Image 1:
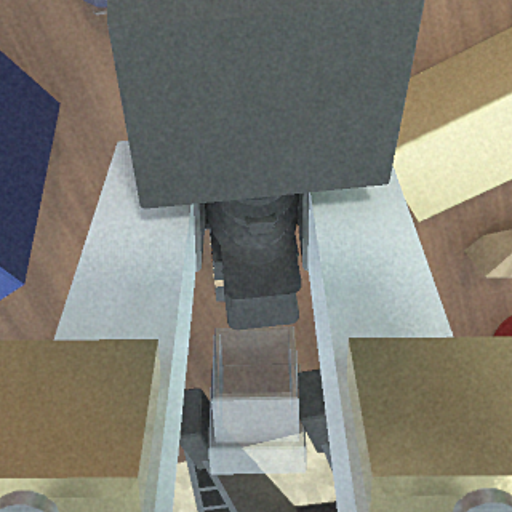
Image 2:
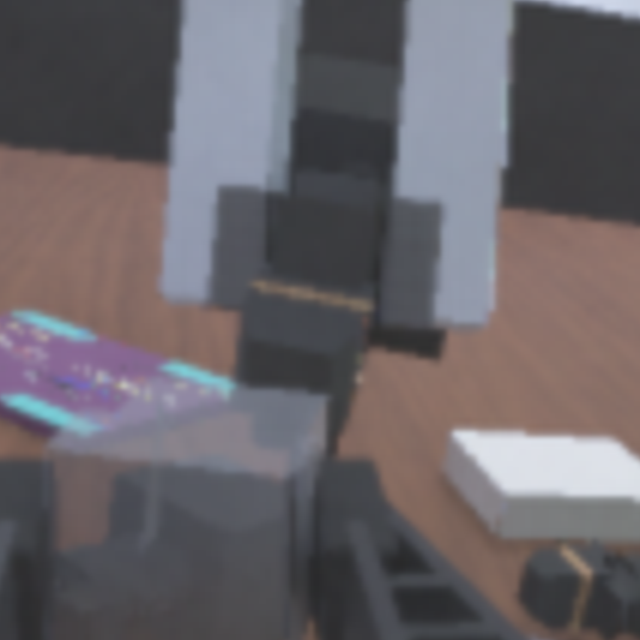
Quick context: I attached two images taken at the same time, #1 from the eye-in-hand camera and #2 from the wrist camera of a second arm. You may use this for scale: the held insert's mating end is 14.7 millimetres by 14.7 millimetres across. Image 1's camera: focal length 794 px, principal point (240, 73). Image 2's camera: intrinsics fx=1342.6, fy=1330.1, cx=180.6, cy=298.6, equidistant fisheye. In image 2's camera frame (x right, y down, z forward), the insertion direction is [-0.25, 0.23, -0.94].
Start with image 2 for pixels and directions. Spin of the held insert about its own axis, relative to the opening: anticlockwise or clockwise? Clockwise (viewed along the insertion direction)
anticlockwise

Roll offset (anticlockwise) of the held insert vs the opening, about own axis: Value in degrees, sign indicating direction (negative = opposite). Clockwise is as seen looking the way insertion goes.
+6

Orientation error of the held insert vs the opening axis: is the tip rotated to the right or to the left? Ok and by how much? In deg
left, 1 deg

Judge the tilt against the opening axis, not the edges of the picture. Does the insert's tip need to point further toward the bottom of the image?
No

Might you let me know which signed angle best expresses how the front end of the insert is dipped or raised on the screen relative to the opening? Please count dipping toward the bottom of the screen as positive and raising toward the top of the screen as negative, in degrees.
+11°

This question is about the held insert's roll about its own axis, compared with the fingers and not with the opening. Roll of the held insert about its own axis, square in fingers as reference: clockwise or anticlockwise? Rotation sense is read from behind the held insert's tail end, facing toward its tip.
anticlockwise

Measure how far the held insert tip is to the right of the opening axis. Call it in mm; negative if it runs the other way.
0

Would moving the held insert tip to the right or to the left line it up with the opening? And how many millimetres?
0 mm
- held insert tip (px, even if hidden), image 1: (251, 274)
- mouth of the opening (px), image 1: (254, 360)
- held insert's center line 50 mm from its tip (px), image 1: (249, 96)
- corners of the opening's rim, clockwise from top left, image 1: (220, 331), (288, 330), (292, 392), (218, 393)
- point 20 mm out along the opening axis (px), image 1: (252, 298)
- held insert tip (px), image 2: (285, 385)
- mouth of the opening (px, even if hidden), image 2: (234, 469)
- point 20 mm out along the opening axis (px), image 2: (272, 409)
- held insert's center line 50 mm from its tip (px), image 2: (353, 235)
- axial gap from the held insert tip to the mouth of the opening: 28 mm
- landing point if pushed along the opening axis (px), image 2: (235, 464)
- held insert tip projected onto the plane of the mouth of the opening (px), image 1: (255, 363)
